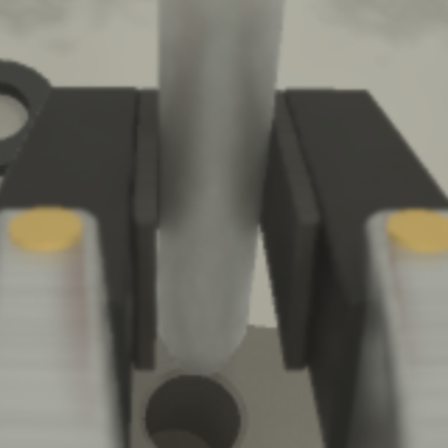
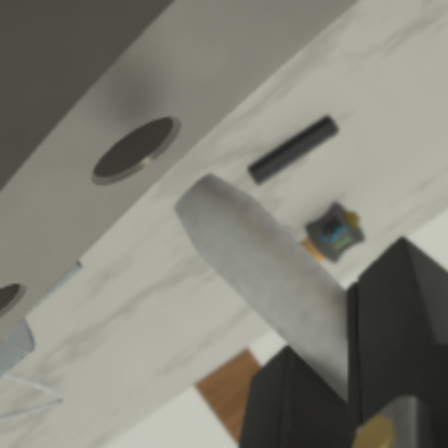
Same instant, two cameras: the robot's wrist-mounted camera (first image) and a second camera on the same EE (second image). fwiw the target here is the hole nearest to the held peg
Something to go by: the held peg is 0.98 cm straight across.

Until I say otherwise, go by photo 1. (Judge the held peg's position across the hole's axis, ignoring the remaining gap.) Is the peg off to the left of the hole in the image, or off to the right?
It's off to the left.
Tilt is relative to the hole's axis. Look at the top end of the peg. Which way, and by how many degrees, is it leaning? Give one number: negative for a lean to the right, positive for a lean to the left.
+8°
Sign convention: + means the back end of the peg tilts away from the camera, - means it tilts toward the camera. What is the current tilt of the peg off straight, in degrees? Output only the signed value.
+7
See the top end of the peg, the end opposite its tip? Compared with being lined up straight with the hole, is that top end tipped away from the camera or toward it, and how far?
Away from the camera, 7 degrees.
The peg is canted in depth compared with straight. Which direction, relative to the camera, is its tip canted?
Toward the camera
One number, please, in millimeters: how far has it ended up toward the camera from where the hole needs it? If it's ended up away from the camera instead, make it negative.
-5 mm
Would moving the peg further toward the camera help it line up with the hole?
Yes
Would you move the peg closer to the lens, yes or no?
Yes
